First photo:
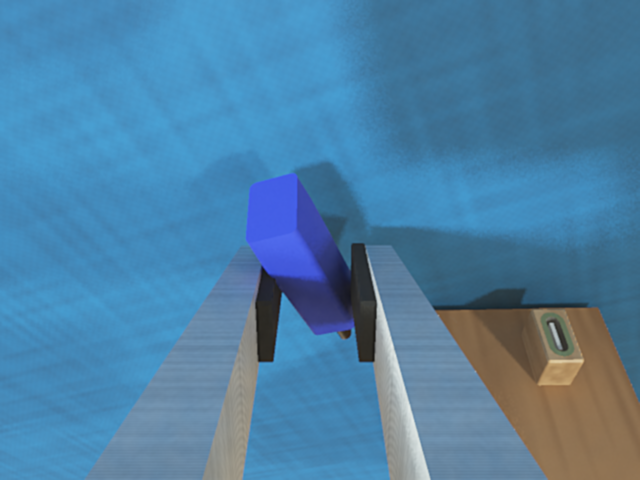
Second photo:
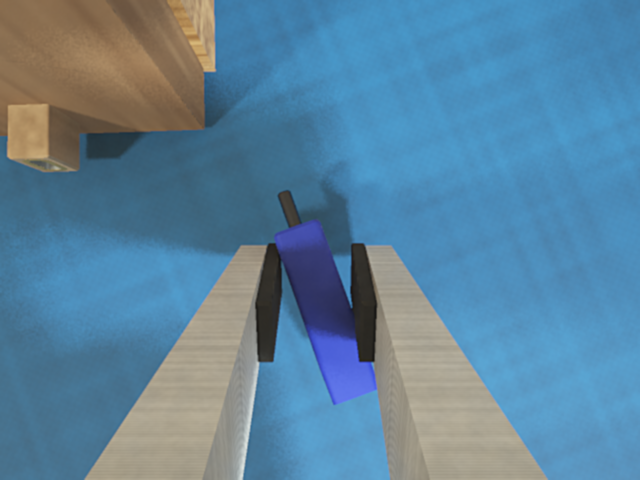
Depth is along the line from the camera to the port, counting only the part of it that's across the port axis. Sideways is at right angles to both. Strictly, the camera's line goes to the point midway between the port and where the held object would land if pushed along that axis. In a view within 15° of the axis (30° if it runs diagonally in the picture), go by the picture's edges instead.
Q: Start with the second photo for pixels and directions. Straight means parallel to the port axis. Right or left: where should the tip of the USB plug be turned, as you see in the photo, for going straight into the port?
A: right
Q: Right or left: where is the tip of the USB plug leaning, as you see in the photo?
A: left
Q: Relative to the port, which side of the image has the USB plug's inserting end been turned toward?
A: Left
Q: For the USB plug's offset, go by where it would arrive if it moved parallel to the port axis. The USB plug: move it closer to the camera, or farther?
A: Farther
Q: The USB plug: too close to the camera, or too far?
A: Too close
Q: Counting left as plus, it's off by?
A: -42.4 mm
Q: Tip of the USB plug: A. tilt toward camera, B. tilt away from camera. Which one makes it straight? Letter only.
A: A
